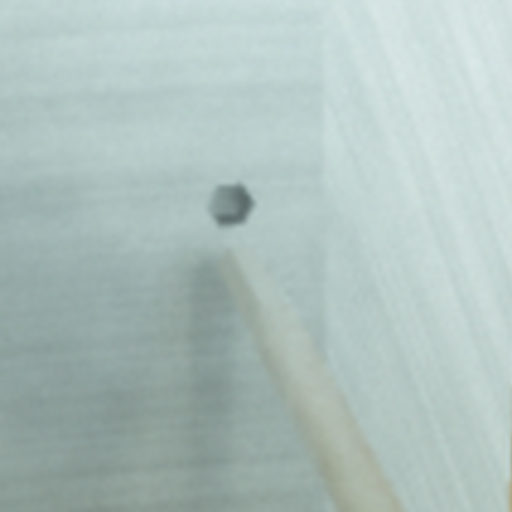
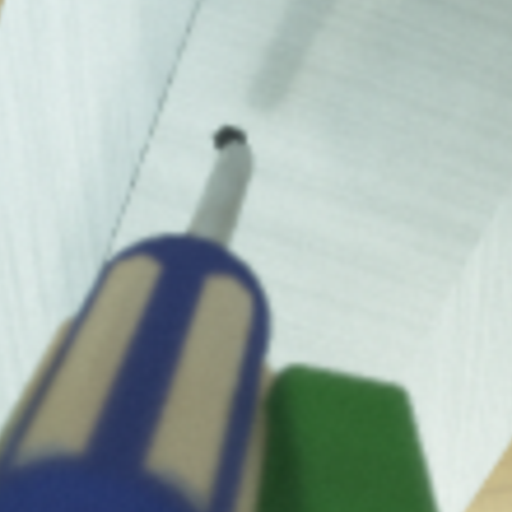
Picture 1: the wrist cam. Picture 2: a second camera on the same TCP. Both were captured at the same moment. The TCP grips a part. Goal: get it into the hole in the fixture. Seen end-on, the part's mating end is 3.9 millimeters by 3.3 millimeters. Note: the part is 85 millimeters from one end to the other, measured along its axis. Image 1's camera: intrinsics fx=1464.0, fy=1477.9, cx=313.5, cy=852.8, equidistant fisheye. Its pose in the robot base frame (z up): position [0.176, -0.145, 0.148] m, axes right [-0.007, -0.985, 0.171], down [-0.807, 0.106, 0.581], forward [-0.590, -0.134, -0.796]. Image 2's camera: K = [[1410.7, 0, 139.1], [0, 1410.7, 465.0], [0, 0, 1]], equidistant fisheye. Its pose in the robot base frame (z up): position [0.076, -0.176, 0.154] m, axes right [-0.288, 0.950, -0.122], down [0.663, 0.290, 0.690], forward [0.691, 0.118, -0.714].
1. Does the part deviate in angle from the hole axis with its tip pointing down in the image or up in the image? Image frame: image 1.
up
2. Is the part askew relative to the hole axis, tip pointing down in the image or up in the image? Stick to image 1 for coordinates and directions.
up
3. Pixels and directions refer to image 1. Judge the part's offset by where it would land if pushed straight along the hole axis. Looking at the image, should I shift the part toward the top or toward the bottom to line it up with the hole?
Shift it toward the top of the image.
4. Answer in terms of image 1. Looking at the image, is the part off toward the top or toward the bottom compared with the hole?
It's off toward the bottom of the image.
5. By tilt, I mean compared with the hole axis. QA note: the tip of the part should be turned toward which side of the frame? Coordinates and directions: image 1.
Right
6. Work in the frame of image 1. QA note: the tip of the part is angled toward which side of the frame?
Left
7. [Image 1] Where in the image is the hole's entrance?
(230, 205)
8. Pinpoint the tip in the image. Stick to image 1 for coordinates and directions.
(240, 261)
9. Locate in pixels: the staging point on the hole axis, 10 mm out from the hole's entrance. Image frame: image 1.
(245, 228)
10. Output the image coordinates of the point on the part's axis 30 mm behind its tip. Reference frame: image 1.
(354, 481)
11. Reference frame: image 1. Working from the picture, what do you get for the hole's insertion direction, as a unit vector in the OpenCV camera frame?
[-0.17, -0.58, 0.80]
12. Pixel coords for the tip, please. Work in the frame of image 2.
(237, 158)
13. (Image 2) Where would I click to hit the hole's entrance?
(230, 140)
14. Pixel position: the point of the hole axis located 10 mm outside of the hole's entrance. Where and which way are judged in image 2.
(223, 190)
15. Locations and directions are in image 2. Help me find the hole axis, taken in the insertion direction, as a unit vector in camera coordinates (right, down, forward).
[0.12, -0.69, 0.71]
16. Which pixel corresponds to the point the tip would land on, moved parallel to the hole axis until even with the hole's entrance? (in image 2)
(242, 118)
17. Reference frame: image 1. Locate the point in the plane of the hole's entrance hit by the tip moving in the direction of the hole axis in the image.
(228, 240)
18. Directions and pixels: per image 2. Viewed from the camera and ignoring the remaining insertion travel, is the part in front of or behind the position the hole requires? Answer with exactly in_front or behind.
in_front
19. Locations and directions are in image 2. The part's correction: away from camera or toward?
Away from the camera.
